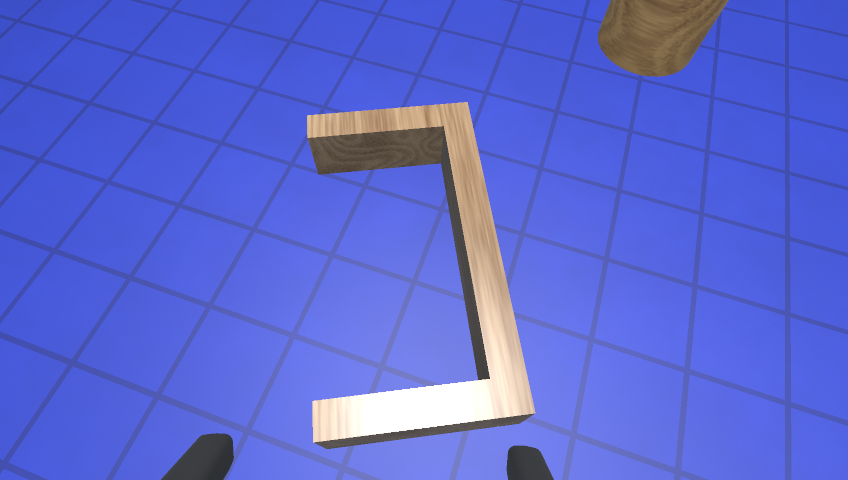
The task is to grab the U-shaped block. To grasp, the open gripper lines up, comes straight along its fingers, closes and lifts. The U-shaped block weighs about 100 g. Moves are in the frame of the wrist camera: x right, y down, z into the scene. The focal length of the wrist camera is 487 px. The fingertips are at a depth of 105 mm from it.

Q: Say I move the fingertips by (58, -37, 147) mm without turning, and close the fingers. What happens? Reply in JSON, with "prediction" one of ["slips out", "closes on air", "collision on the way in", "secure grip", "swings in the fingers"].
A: {"prediction": "secure grip"}

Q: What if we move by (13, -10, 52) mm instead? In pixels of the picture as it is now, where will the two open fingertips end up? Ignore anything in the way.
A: (336, 348) and (518, 355)

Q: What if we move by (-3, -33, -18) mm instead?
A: (178, 305) and (507, 318)
